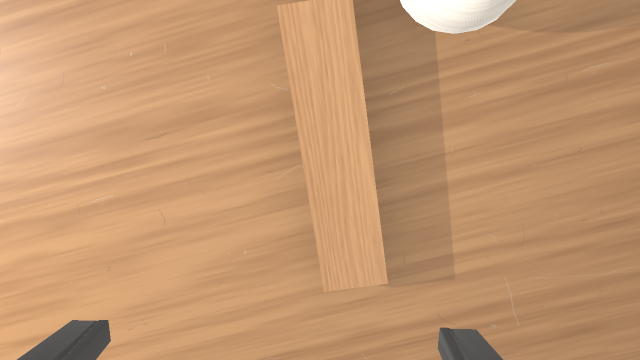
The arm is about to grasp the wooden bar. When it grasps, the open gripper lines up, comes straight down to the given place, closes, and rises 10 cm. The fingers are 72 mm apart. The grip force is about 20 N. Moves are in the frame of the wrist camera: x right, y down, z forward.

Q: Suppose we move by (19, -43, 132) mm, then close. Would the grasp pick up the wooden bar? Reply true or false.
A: false

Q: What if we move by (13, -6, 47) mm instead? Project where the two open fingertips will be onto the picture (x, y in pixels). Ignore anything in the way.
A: (219, 260) and (437, 265)

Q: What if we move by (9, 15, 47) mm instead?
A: (207, 323) and (424, 328)
